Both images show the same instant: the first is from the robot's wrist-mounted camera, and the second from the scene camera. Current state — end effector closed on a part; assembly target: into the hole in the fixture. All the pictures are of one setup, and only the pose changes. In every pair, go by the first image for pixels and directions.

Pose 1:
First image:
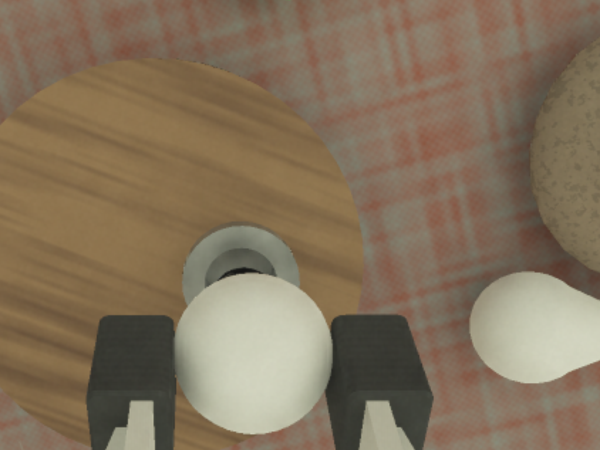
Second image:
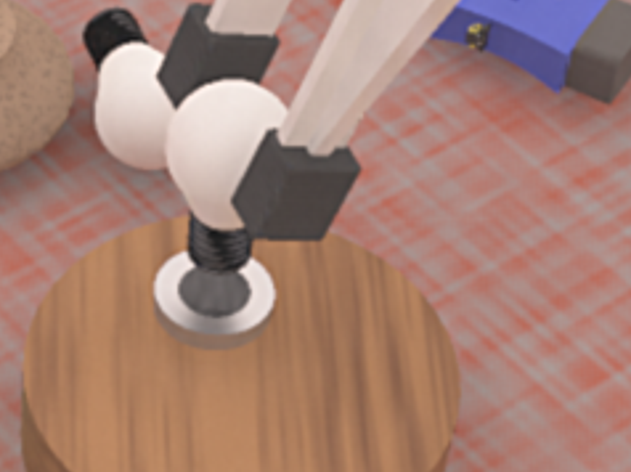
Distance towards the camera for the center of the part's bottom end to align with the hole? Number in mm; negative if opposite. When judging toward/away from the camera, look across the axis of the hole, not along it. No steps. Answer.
0.0

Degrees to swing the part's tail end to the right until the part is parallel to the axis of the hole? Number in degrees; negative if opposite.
0
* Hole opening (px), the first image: (240,283)
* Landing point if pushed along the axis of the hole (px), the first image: (240,283)
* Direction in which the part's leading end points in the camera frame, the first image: [0.02, -0.24, 0.97]

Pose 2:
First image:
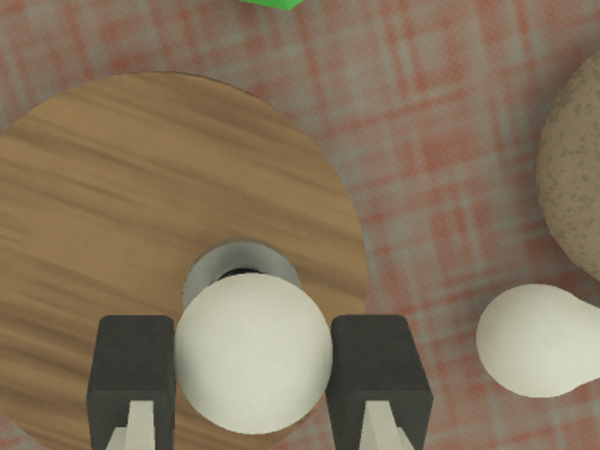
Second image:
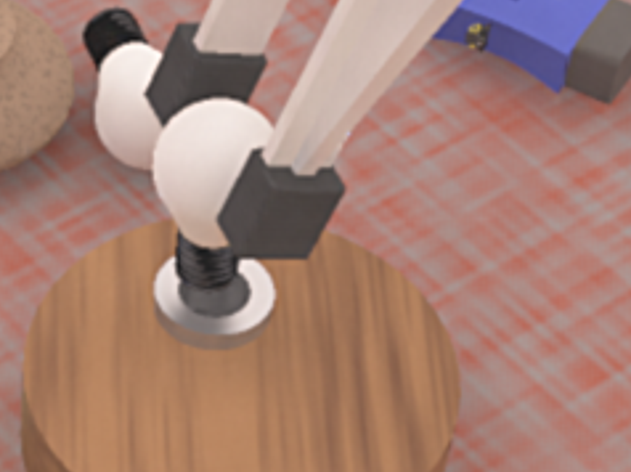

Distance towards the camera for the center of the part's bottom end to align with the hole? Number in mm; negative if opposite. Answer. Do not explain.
-2.2

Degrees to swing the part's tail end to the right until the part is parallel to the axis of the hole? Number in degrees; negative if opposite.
0
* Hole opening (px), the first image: (242,300)
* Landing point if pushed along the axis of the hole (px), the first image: (241,288)
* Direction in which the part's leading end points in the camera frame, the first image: [0.02, -0.24, 0.97]

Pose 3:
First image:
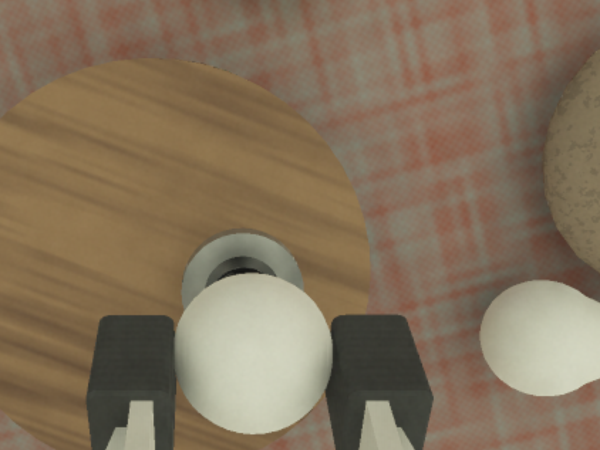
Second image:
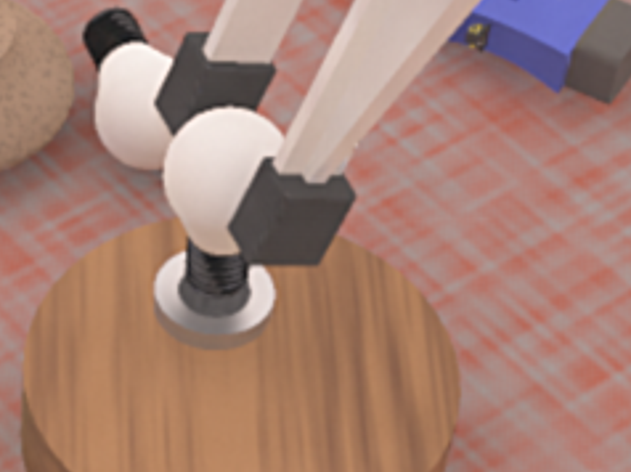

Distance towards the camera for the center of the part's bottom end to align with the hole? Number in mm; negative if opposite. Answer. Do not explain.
0.0

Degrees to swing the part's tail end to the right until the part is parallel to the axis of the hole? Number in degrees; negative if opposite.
0
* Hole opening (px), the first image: (242,293)
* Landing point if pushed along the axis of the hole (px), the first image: (242,293)
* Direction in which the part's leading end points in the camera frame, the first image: [0.02, -0.24, 0.97]

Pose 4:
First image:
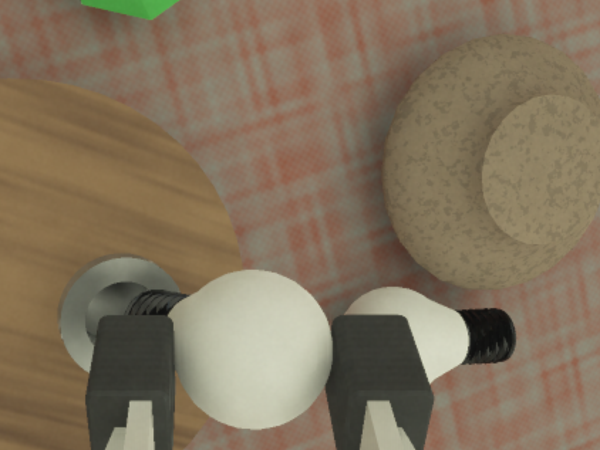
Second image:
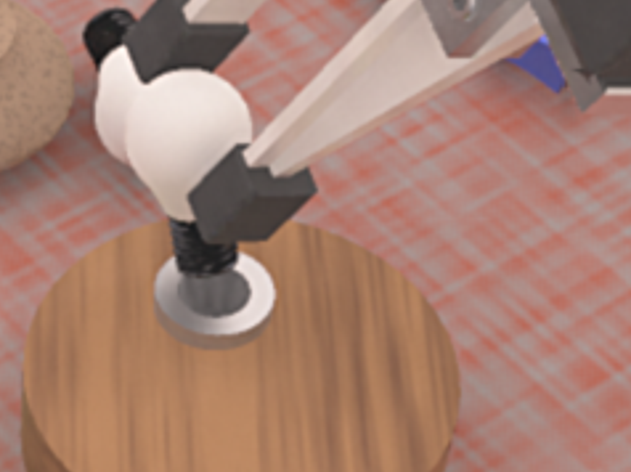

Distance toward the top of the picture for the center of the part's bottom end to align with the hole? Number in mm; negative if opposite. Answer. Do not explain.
0.0

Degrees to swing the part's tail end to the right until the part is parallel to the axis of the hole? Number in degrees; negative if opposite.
-21
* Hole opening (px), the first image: (124,320)
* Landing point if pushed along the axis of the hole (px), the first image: (146,318)
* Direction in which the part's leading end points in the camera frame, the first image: [-0.60, -0.07, 0.80]
